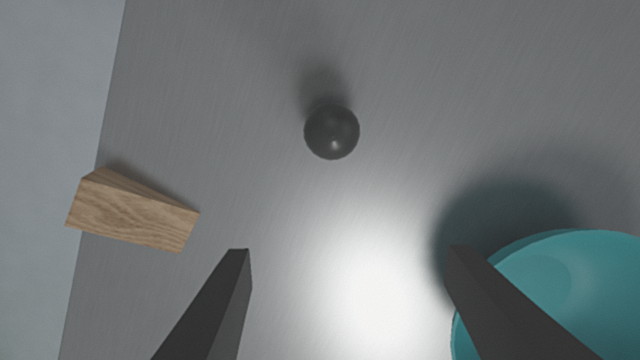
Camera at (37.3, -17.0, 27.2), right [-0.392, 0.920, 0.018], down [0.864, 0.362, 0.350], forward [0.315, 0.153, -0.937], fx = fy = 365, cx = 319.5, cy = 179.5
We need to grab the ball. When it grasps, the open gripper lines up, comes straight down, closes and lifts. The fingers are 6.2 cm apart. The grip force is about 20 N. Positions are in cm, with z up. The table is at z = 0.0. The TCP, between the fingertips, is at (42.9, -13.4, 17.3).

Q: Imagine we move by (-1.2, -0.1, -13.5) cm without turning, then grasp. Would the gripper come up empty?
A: Yes

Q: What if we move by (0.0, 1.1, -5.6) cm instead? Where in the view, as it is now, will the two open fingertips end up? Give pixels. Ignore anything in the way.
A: (292, 206) and (425, 204)

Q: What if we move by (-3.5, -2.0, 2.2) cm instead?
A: (201, 169) and (477, 165)

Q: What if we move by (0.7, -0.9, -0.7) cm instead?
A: (222, 263) and (405, 260)

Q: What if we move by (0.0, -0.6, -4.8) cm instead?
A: (254, 199) and (395, 196)

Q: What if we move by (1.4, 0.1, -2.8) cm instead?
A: (253, 254) and (407, 251)
